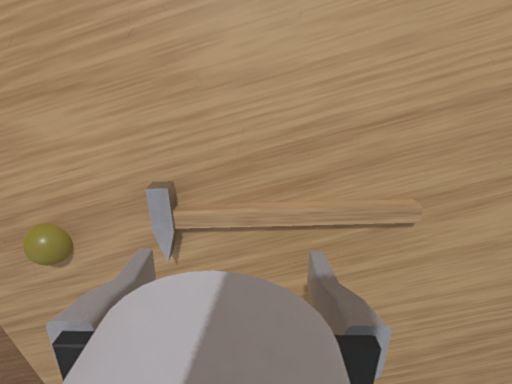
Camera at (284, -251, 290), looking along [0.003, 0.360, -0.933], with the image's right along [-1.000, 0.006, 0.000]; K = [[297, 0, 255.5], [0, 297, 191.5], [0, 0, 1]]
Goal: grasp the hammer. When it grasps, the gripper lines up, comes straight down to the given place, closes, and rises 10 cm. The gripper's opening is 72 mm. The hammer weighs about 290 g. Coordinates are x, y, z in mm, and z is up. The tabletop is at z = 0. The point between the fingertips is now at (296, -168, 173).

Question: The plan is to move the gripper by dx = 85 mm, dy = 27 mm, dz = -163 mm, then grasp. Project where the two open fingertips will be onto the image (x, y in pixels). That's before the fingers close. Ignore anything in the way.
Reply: (125, 193) and (196, 194)

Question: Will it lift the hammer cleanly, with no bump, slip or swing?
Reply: Yes.

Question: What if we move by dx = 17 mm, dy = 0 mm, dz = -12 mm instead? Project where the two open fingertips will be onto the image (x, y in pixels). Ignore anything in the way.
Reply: (127, 250) and (270, 253)

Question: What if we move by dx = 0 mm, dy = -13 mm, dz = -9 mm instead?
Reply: (156, 229) and (305, 232)
